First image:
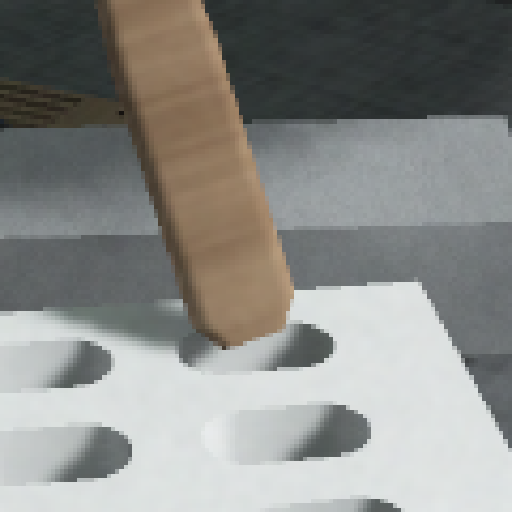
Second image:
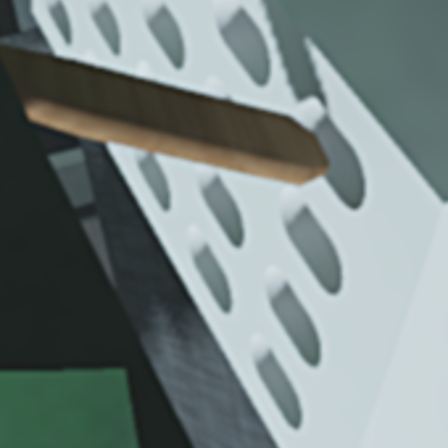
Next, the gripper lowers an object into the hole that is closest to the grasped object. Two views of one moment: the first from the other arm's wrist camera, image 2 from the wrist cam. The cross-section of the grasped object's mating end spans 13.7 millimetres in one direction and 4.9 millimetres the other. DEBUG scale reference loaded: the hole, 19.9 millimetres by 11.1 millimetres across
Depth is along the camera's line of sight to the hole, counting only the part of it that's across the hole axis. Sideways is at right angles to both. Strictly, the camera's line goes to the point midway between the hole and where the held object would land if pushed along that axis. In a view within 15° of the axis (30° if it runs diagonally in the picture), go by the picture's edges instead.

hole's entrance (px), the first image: [256, 347]
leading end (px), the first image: [252, 338]
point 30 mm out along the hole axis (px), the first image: [260, 128]
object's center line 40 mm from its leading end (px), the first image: [155, 29]
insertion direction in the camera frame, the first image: [-0.03, 0.90, 0.43]
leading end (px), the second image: [317, 155]
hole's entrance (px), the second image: [329, 152]
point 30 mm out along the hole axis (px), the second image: [132, 212]
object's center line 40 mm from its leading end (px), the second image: [56, 90]
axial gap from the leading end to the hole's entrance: 1.6 mm
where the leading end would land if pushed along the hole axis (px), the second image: [327, 151]
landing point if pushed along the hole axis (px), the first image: [252, 349]
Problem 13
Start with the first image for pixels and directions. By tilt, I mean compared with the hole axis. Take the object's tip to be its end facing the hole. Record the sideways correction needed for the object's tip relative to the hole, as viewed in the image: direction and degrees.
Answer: Left, 18°
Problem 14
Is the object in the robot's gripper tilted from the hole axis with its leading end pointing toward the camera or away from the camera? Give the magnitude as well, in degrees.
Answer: toward, 21°
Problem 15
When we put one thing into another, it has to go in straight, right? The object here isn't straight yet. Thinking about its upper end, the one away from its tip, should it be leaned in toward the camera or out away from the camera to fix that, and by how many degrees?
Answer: In toward the camera, 21 degrees.
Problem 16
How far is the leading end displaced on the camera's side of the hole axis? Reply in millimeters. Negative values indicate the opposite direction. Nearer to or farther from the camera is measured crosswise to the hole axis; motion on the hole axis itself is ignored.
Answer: 0.5
